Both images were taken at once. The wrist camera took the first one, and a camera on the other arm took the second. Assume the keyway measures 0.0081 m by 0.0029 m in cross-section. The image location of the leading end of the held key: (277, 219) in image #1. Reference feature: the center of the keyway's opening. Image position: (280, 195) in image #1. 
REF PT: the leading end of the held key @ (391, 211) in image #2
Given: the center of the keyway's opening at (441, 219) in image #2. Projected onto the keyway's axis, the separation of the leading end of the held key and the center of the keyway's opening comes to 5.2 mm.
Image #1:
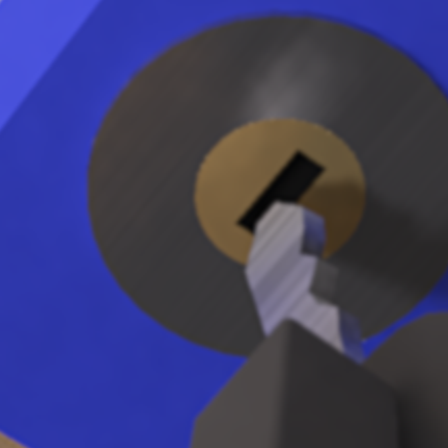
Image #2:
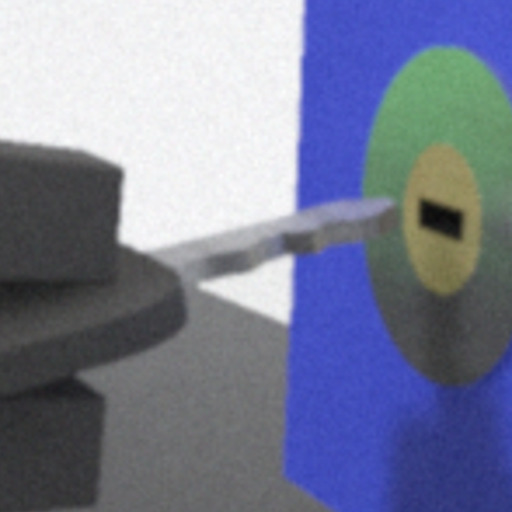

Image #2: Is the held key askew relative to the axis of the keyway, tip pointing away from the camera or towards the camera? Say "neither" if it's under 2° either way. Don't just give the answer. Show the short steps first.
If it were straight, the held key would be seen about 61° from end-on
It's seen about 64° from end-on
Its back end leans 64 - 61 = 3° away from the camera, so its tip points towards the camera
Answer: towards
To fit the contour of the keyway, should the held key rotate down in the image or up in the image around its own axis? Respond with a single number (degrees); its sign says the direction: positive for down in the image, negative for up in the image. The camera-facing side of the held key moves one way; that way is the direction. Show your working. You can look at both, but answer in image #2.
Across its tip, its midline runs from (390, 200) to (393, 223)
Matched to the keyway, that would run from (390, 200) to (393, 223)
So it's rolled about 0°
Answer: 0
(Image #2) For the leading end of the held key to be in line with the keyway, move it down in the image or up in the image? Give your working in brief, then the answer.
Tip at (391, 211), keyway at (441, 219)
Gap along the axis ≈ 5.2 mm
Pushed straight in, it lands at (443, 210)
Its miss has a component of 8.2 px up in the image
Scale that way ≈ 11.36 px/mm
Offset = 8.2 / 11.36 = 0.7 mm
Answer: down
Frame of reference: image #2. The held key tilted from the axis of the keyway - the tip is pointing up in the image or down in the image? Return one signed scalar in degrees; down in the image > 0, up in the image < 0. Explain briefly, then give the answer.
Tip at (391, 211)
30 mm back along its center line: (54, 300)
If it were straight, that would be at (45, 217)
The difference has a component of 84.0 px down in the image
At about 13.07 px/mm, that's 84.0 / 13.07 = 6.4 mm
Its back end leans asin(6.4 / 30) = 12° that way, so its tip points up in the image
Answer: -12
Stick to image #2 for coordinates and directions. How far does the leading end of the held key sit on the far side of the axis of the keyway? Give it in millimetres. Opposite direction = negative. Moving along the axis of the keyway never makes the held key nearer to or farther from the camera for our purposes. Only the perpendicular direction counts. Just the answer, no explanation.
-0.5
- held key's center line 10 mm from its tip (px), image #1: (306, 300)
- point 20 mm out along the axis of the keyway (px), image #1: (292, 330)
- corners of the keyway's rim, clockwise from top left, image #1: (297, 148), (327, 168), (263, 242), (234, 223)
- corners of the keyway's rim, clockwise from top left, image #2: (419, 195), (465, 211), (463, 243), (417, 227)
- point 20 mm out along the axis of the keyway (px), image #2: (230, 223)
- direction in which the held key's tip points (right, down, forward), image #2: [0.82, -0.30, 0.49]
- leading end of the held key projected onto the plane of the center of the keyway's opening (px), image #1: (275, 187)
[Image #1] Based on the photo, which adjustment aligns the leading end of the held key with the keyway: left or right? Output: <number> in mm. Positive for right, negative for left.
+0.4
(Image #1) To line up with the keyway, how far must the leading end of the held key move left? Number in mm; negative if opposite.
-0.4
